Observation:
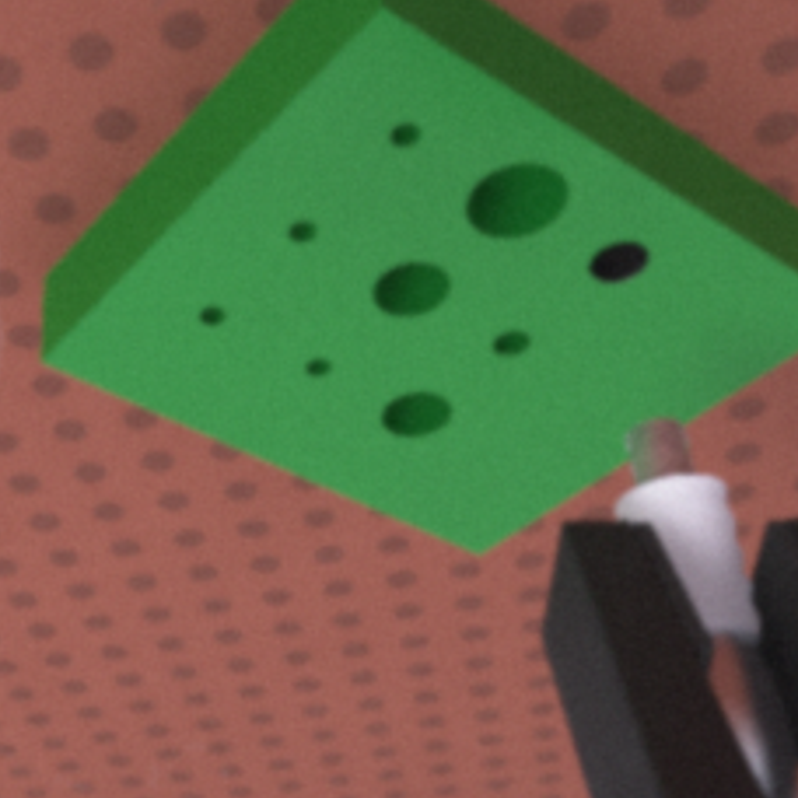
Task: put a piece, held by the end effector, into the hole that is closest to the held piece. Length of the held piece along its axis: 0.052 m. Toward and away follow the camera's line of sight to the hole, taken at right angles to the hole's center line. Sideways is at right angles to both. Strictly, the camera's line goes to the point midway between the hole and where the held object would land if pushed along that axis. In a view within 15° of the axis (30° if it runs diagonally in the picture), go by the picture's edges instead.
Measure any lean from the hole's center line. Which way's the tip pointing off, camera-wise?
Toward the camera.
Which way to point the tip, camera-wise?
Away from the camera.
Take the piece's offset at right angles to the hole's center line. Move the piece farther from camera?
Yes
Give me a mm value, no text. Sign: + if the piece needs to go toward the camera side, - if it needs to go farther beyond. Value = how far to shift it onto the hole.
-3.1
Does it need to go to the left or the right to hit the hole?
right
